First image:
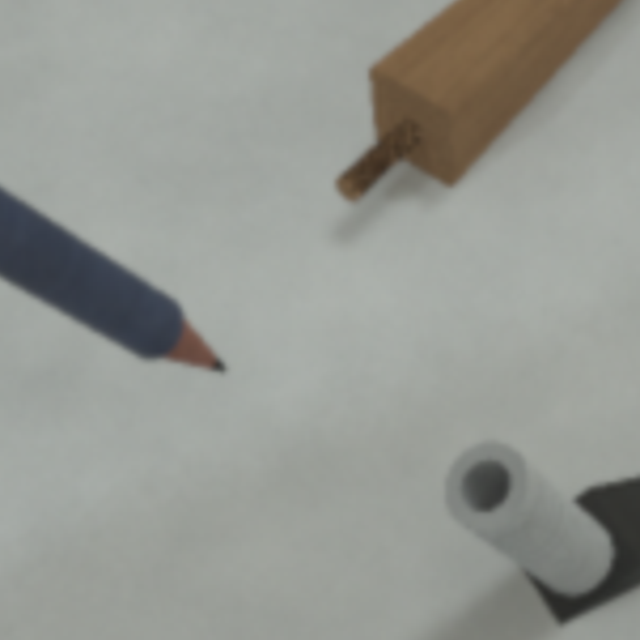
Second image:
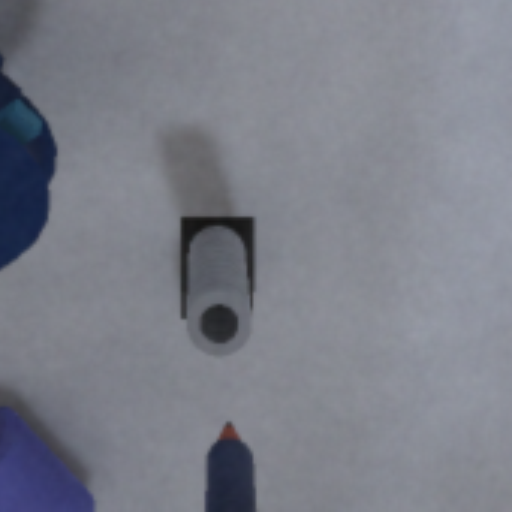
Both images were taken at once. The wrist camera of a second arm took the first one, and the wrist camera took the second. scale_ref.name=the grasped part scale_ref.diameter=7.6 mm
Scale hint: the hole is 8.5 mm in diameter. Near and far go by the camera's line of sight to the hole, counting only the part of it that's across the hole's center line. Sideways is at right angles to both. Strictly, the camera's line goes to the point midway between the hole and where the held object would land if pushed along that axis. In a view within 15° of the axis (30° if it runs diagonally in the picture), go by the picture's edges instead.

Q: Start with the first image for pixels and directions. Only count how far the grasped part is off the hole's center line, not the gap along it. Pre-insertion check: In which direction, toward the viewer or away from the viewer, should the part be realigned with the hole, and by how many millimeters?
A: Toward the viewer, 4 mm

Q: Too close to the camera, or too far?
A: Too far.

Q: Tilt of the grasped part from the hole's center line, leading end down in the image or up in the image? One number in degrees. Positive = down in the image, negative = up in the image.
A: -2

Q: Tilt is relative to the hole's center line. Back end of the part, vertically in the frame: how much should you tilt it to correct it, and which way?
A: 2°, up

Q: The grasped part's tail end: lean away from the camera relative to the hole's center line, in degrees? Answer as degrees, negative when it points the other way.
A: 0

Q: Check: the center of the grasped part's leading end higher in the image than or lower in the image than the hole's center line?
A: Lower

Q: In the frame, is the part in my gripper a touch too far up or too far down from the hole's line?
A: down

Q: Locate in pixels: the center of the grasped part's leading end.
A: (224, 369)

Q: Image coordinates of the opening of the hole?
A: (485, 485)

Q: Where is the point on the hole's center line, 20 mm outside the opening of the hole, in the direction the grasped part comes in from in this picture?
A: (431, 442)

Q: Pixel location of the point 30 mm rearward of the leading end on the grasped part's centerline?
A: (54, 265)

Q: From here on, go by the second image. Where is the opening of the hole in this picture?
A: (219, 323)

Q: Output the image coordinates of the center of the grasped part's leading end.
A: (228, 423)

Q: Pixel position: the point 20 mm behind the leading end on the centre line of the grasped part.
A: (230, 484)

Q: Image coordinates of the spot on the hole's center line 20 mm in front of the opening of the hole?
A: (220, 366)

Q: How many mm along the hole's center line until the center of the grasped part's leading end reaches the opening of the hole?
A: 61 mm

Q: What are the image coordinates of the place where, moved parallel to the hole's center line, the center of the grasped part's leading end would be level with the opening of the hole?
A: (222, 282)

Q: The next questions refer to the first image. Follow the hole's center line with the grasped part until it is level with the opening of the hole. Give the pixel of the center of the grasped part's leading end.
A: (438, 517)

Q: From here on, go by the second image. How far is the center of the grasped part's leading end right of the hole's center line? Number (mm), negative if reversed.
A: 1
